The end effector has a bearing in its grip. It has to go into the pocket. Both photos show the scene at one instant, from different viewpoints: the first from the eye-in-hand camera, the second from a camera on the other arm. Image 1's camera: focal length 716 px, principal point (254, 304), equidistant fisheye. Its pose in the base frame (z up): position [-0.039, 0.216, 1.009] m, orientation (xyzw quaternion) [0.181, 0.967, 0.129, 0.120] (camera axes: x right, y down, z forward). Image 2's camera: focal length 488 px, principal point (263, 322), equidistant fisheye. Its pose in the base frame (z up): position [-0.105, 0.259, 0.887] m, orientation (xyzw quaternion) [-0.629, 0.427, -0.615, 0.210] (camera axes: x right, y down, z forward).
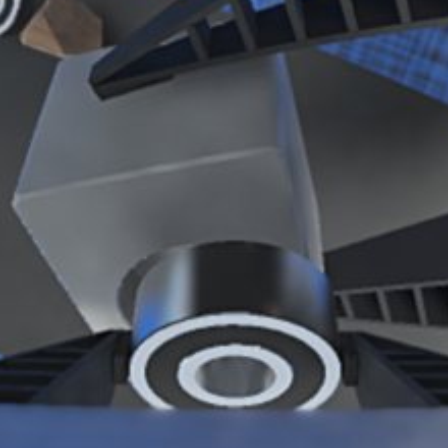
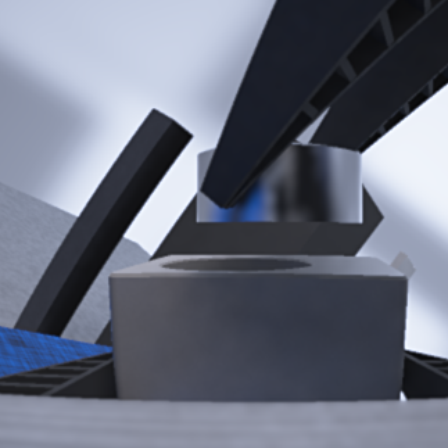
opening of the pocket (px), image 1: (208, 306)
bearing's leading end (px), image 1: (235, 308)
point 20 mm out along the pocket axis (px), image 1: (205, 392)
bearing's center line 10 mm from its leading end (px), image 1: (235, 355)
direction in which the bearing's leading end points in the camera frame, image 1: [-0.01, -0.79, 0.61]
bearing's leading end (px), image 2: (279, 221)
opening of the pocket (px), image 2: (236, 263)
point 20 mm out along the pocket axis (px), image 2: (236, 178)
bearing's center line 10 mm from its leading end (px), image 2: (279, 175)
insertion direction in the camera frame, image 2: [0.00, 0.98, 0.21]
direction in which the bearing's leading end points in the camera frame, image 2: [0.00, 0.98, 0.21]
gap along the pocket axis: 10.0 mm
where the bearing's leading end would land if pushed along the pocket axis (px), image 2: (279, 266)
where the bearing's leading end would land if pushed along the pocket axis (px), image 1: (235, 266)
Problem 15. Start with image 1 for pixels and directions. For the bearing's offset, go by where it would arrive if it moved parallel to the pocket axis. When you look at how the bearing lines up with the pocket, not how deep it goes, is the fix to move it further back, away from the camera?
Yes
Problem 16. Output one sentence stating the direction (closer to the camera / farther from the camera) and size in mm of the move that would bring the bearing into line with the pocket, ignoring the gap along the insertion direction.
Move it 12.5 mm farther from the camera.
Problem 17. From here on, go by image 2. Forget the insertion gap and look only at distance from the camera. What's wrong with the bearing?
Too close to the camera.
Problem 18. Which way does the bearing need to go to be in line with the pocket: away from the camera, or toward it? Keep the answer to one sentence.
It needs to go away from the camera.
